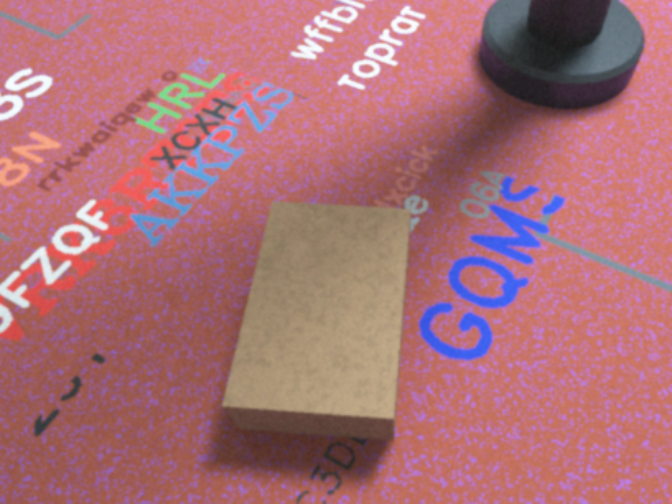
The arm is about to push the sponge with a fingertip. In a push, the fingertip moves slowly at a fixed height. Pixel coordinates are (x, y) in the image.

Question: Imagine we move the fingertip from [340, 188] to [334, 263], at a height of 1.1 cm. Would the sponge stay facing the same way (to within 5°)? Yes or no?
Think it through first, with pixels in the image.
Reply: In the image, it goes mostly down.
The center of mass is at [329, 313].
The push's line passes through the center of mass.
Pushing down, through the center of mass, slides it with almost no turn.
Answer: Yes
